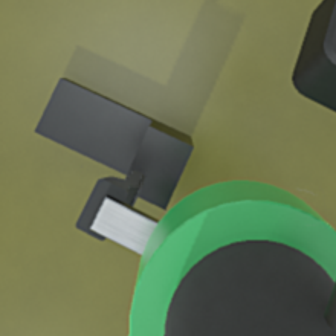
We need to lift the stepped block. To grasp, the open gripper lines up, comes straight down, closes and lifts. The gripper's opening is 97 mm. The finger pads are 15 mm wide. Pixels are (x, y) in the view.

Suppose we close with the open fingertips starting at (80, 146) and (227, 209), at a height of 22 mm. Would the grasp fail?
No
